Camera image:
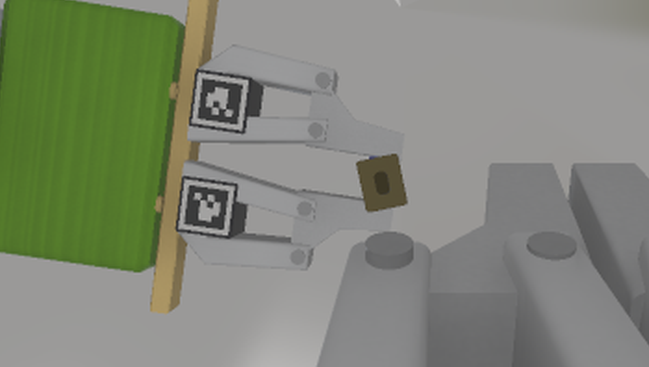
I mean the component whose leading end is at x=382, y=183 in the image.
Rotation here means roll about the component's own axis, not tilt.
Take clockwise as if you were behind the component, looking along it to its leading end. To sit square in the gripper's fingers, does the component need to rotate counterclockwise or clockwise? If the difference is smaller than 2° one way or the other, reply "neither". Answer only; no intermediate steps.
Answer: counterclockwise
